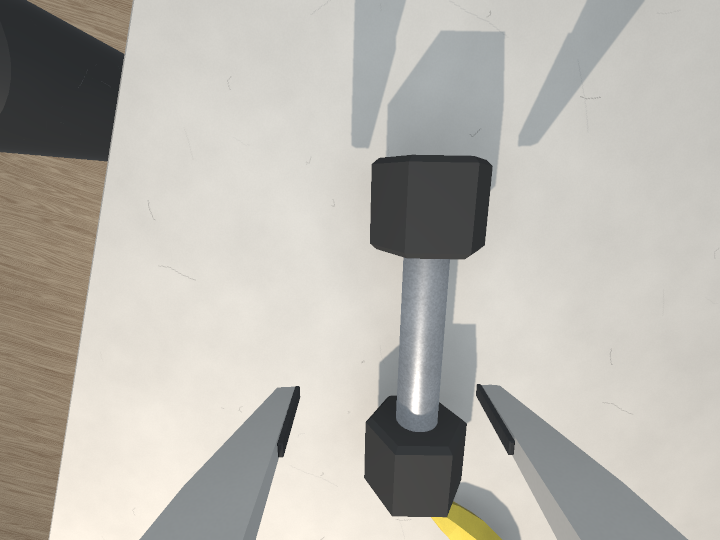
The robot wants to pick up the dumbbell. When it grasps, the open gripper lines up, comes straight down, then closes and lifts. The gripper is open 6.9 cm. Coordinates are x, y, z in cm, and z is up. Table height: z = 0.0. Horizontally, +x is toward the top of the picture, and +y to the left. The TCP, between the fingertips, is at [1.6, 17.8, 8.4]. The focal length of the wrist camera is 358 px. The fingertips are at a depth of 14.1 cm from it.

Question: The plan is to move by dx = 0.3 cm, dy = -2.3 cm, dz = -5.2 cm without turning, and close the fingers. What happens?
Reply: It slips out of the fingers as they lift.

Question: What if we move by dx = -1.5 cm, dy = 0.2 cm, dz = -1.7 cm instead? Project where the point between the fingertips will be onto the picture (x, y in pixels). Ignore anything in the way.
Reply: [380, 398]

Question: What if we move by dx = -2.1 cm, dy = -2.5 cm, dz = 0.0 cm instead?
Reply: [448, 436]

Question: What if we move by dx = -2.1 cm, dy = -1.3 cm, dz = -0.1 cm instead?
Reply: [418, 433]

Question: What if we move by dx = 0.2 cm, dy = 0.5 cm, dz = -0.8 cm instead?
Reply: [374, 374]

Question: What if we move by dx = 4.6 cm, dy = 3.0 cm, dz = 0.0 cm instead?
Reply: [308, 276]

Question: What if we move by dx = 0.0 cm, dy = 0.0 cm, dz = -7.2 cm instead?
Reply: [378, 321]

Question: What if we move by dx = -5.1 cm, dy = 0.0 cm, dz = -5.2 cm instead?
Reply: [379, 418]
